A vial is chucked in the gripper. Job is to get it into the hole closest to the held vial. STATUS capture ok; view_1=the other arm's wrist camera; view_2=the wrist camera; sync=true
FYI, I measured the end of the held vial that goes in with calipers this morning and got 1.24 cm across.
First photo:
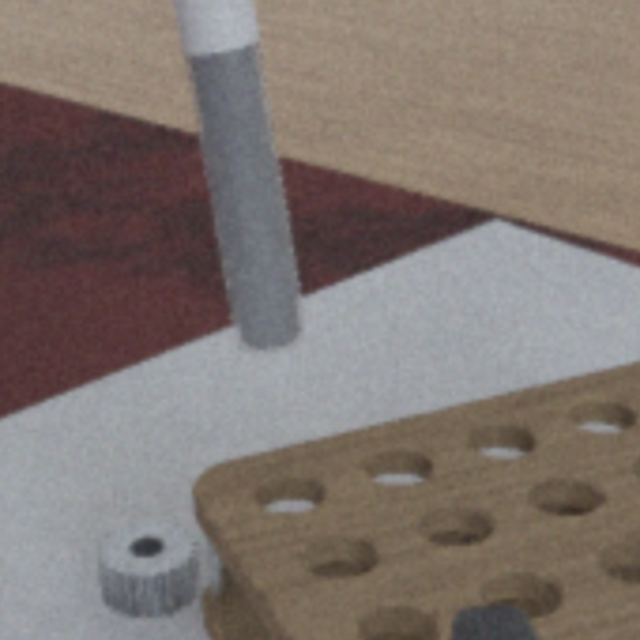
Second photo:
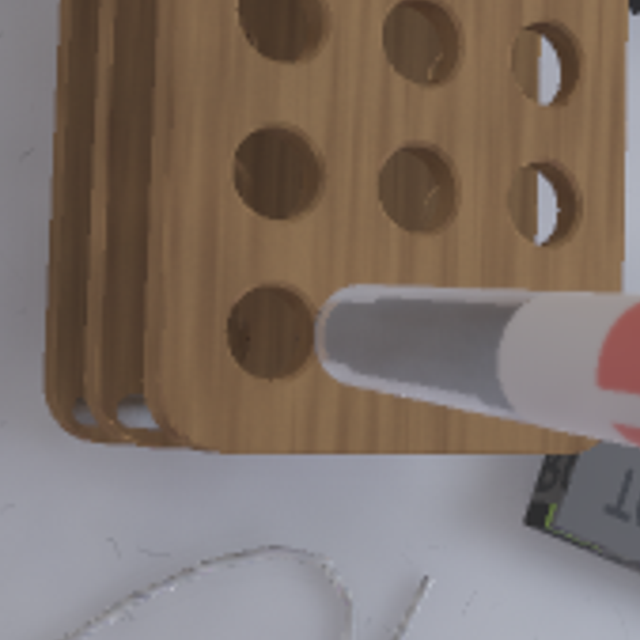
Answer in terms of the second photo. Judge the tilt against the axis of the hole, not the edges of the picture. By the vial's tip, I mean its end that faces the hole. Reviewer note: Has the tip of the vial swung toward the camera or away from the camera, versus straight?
The tip has swung 7° away from the camera.
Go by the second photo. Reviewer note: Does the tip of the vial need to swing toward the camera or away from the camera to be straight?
The tip needs to swing 7° toward the camera.
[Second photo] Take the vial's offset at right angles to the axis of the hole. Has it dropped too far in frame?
Yes
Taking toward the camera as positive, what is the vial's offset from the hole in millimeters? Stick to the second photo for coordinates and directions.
2.2 mm
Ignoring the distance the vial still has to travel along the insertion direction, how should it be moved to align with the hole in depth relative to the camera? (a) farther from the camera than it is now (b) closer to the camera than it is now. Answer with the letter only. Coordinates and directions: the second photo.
a
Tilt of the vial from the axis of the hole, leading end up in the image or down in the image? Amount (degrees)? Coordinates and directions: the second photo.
up, 4°
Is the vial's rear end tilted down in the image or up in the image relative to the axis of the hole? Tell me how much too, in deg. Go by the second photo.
down, 4°
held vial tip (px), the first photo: (272, 342)
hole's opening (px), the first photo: (290, 491)
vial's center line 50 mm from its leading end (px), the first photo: (223, 59)
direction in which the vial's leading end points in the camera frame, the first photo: [0.18, 0.89, 0.42]
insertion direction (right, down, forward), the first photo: [0.07, 0.86, 0.50]
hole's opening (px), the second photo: (273, 332)
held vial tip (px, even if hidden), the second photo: (360, 335)
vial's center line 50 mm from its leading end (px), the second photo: (548, 358)
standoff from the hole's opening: 30.3 mm
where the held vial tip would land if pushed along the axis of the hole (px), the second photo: (259, 342)
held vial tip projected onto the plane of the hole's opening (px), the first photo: (278, 487)
